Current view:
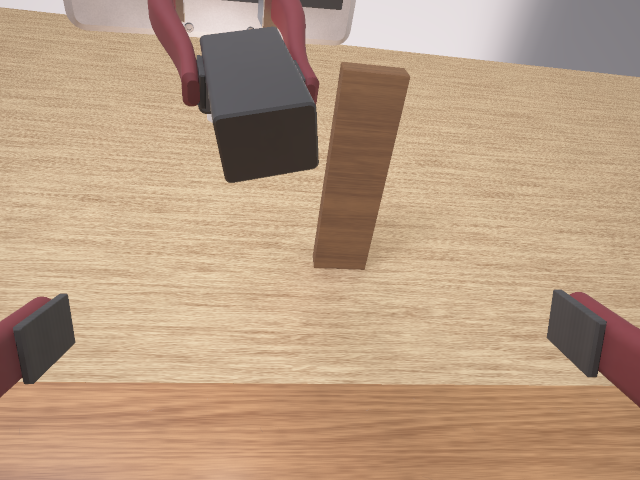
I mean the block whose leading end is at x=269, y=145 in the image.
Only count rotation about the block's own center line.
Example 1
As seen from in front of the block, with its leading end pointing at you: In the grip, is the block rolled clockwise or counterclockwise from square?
counterclockwise
